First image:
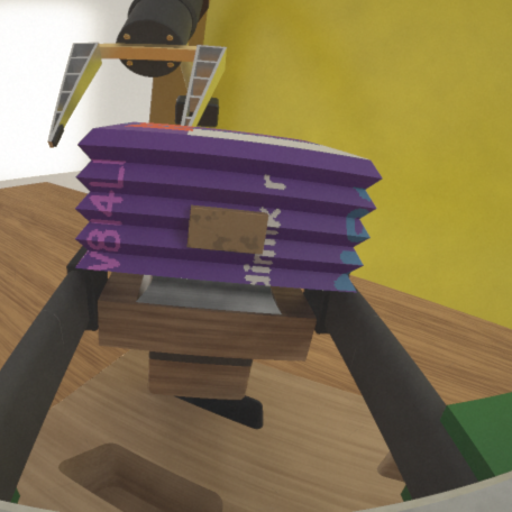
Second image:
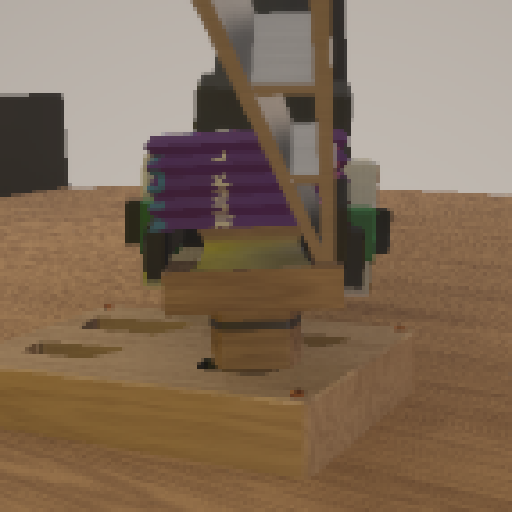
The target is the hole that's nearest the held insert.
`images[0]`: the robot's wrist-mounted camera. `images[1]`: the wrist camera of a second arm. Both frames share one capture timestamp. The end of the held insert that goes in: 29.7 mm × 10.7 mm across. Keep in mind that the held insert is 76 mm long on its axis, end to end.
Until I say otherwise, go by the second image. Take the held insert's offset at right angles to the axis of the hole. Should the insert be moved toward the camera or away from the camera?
away from the camera
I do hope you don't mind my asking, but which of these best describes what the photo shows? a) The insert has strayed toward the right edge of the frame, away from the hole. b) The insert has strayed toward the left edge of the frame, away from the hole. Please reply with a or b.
a
